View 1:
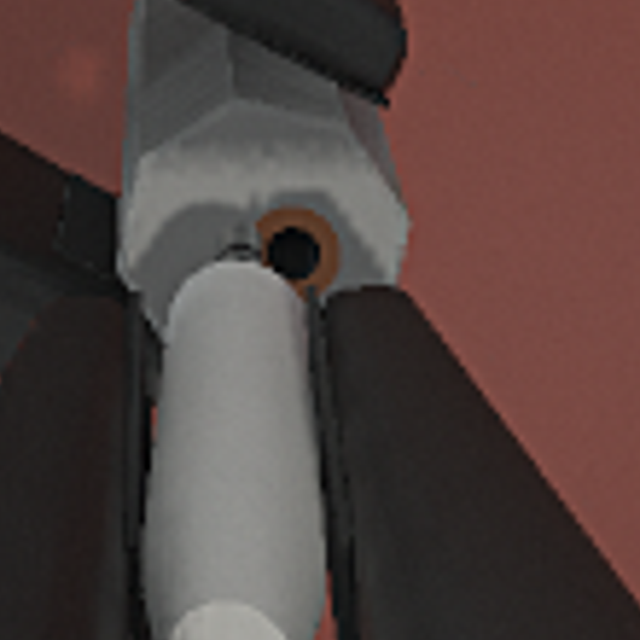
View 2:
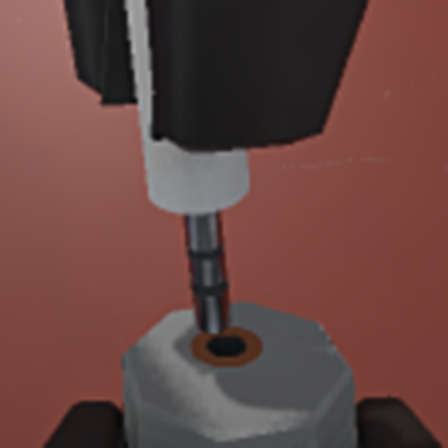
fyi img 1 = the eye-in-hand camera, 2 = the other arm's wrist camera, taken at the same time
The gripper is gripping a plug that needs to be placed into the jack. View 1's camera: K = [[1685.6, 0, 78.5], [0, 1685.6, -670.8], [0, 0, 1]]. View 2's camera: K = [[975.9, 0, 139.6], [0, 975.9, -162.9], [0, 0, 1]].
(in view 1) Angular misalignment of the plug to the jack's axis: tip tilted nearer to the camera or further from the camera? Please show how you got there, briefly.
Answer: If it were straight, the plug would be seen about 27° from end-on
It's seen about 22° from end-on
Its rear end leans 27 - 22 = 5° nearer to the camera, so its tip points further from the camera
So: Further
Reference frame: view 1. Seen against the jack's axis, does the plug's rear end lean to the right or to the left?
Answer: Left
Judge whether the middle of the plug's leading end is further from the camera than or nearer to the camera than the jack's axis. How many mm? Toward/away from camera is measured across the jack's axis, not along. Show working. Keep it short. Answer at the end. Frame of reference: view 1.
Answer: View 1: tip at [241, 244], jack at [293, 253]
View 2: tip at [214, 326], jack at [226, 346]
Let g be the gap along the axis, d the offset away from view 1's camera, and s the offset to the right in view 1
s ≈ -3.7 mm
In view 1 it looks -1.0 mm out along the axis: 0.47 g + 0.88 d + 0.02 s = -1.0
In view 2 it looks 1.7 mm out along the axis: 0.86 g + 0.27 d + 0.43 s = 1.7
Solving: g = 5.0 mm, d = -3.7 mm
So: 3.7 mm nearer
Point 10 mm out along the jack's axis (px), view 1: [304, 329]
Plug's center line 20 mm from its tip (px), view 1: [237, 383]
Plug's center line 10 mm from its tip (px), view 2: [203, 227]
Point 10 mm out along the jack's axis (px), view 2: [222, 248]
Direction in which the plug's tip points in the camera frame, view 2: [0.11, 0.98, 0.14]
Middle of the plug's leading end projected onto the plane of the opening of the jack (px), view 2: [216, 377]
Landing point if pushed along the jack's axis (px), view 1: [238, 210]
